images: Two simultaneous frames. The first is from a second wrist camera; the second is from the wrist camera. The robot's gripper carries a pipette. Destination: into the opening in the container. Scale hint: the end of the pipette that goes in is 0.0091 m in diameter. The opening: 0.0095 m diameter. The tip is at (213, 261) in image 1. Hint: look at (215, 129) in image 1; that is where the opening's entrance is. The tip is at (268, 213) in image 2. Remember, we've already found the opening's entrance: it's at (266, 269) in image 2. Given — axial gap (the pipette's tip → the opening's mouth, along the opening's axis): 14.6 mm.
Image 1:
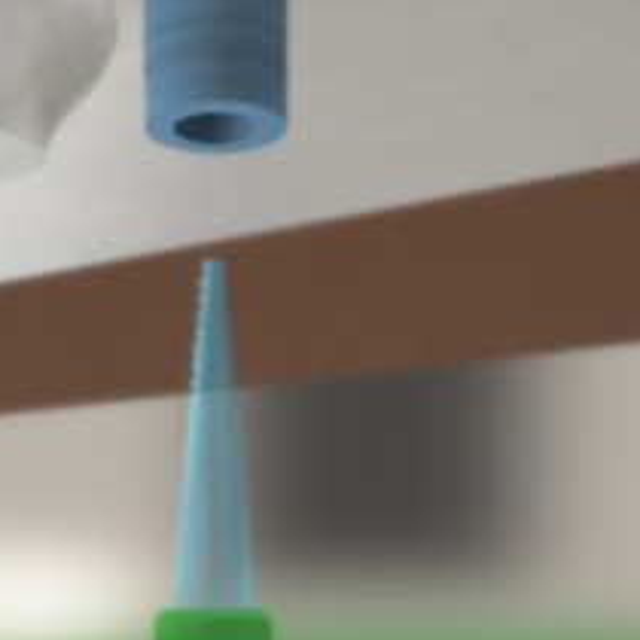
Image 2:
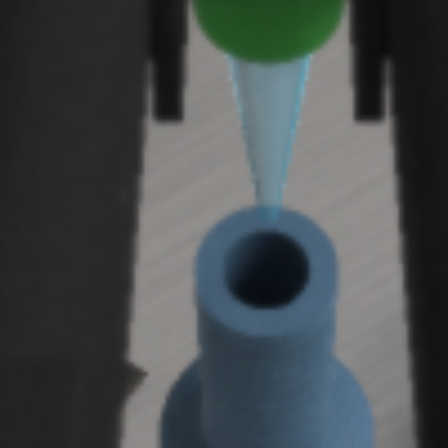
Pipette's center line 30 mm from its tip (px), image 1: (213, 536)
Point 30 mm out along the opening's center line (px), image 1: (215, 405)
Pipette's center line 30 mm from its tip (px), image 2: (268, 55)
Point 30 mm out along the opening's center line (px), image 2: (266, 127)
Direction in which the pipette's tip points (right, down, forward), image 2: [0.00, 0.59, 0.81]
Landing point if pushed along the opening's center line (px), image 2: (268, 278)
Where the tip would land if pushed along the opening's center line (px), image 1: (213, 125)
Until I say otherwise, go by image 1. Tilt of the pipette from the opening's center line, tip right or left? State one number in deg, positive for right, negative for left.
0
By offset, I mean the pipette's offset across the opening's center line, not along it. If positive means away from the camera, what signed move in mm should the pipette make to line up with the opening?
+1.0 mm
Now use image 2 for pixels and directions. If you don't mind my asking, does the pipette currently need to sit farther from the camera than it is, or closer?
farther
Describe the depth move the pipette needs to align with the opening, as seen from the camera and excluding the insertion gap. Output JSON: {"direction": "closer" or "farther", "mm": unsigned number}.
{"direction": "farther", "mm": 1.0}
